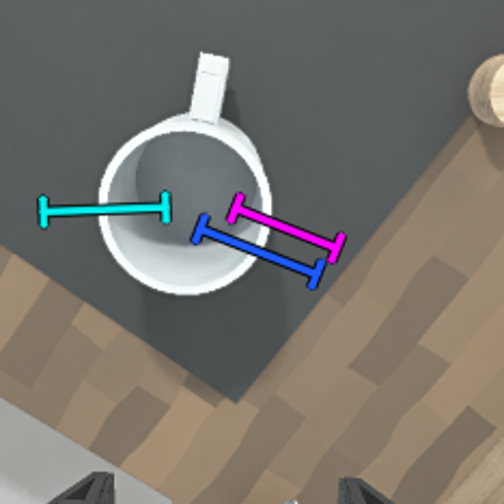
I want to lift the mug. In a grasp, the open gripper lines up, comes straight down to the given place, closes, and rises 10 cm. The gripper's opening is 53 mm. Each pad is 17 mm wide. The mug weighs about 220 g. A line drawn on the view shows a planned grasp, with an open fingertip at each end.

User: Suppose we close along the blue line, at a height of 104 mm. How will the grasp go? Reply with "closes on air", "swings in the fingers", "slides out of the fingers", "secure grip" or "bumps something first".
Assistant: closes on air
